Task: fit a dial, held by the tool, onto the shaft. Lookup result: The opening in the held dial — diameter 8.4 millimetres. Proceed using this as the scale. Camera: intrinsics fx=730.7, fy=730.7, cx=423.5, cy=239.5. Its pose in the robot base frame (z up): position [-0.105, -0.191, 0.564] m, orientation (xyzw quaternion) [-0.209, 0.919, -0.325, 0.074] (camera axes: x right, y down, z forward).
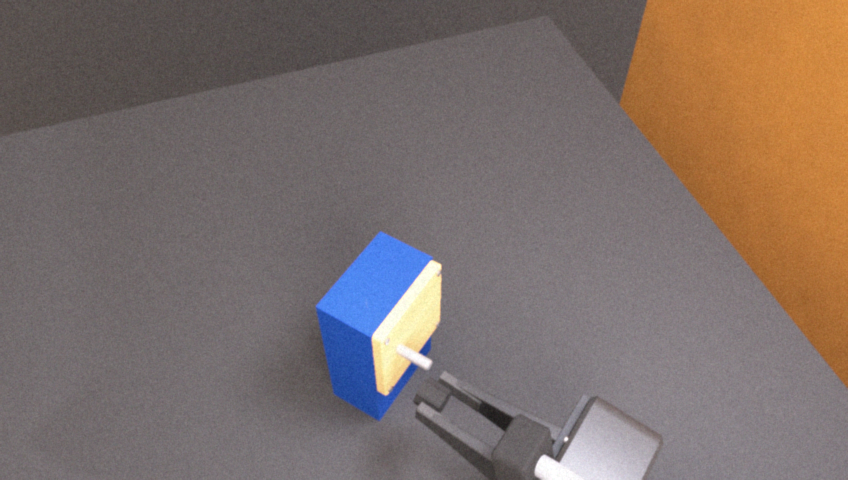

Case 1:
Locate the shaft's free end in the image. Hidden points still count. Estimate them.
[429, 365]

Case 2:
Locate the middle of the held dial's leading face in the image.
[421, 389]

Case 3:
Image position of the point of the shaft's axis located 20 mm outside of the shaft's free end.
[453, 379]

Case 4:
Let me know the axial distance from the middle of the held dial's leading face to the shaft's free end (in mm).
3 mm

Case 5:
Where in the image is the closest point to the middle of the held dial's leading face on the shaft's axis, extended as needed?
[433, 367]

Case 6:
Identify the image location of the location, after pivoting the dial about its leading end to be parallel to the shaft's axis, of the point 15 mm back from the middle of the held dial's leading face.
[439, 399]

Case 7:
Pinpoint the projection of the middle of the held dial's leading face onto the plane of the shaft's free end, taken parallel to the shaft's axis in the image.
[418, 387]

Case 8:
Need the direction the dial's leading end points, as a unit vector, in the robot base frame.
[0.99, -0.14, 0.10]

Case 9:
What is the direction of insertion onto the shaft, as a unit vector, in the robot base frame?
[0.99, -0.11, 0.00]

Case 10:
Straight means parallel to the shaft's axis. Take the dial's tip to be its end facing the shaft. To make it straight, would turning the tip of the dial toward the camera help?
No

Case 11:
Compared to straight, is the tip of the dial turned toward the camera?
Yes

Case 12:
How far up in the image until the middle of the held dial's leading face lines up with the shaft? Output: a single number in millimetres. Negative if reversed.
17

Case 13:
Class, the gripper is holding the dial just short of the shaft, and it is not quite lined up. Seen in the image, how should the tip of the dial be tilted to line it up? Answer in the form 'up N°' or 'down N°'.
down 4°

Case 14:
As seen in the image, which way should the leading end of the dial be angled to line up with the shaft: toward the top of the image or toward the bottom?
bottom

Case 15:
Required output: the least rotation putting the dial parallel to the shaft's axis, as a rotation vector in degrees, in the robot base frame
[1, 6, 2]
